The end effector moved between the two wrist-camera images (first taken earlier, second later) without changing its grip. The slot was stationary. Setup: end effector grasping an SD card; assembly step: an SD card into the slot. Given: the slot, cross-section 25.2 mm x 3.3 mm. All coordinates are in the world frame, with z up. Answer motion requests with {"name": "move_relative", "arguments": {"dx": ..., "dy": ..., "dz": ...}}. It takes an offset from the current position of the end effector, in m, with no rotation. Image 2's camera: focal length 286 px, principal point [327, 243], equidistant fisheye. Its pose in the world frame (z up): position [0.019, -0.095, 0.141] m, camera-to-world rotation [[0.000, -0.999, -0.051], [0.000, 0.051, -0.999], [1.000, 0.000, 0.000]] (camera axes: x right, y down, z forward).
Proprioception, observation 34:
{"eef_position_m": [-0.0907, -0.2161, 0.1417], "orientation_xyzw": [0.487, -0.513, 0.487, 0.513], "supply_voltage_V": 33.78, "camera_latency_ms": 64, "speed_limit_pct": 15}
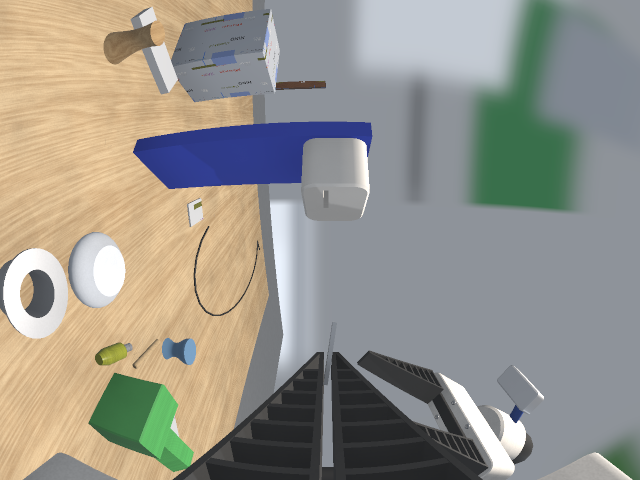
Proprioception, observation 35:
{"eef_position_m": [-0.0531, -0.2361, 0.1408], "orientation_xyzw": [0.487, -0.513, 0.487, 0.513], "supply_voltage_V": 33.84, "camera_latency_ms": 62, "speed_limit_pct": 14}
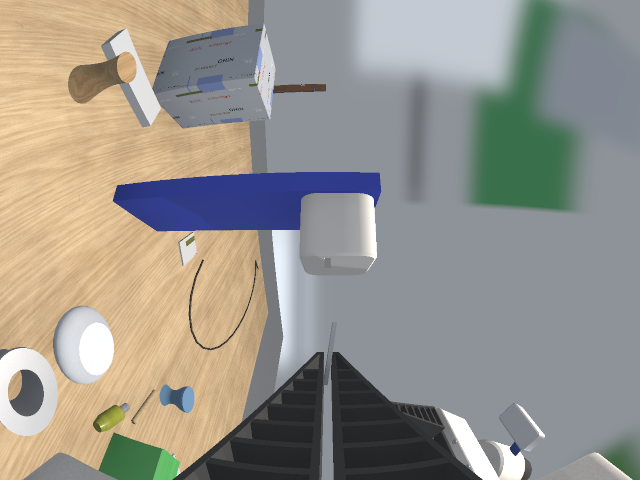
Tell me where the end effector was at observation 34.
[-0.0907, -0.2161, 0.1417]
